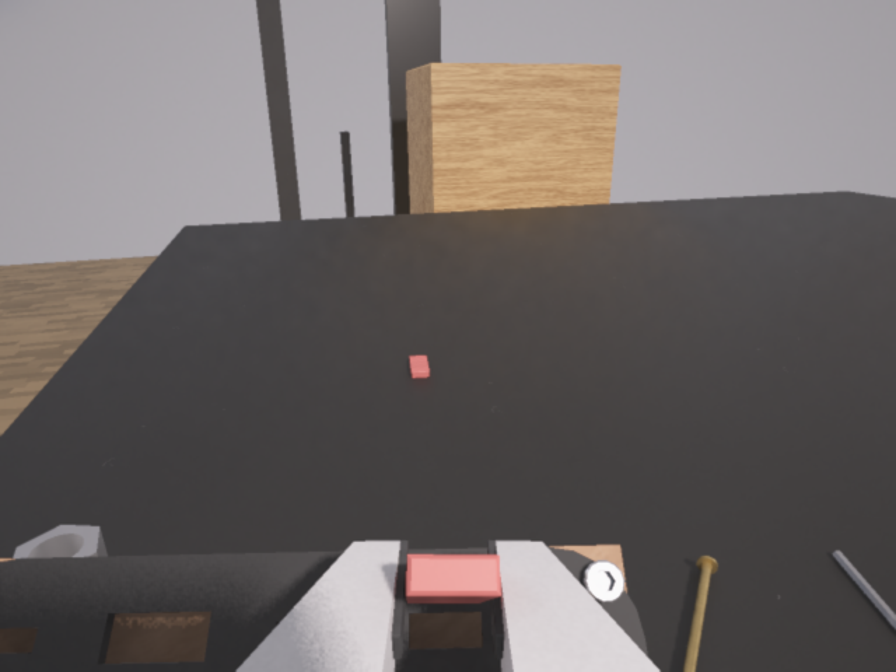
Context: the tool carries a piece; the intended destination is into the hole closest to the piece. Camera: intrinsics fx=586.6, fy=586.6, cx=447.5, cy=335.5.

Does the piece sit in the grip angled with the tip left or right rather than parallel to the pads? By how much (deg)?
3° left
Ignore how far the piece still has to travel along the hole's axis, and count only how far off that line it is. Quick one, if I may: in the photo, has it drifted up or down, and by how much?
Up, 5.9 mm
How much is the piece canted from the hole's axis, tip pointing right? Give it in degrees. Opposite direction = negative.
-3
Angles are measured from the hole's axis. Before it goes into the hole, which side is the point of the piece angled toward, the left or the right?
It's angled toward the left.
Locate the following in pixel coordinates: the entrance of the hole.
[445, 630]
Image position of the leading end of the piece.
[442, 587]
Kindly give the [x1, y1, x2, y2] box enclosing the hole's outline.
[408, 611, 483, 649]
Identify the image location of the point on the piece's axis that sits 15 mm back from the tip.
[448, 581]
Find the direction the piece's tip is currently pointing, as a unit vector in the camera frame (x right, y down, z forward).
[-0.06, 0.44, 0.90]
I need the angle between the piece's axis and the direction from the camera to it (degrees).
4
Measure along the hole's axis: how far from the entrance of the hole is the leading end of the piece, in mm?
Hard to tell when looking along the axis: roughly 0 to 11 mm. A look from the side would settle it.
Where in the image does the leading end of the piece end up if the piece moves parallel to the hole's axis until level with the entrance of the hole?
[443, 588]
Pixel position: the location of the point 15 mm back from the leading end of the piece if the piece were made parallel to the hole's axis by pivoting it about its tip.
[442, 581]
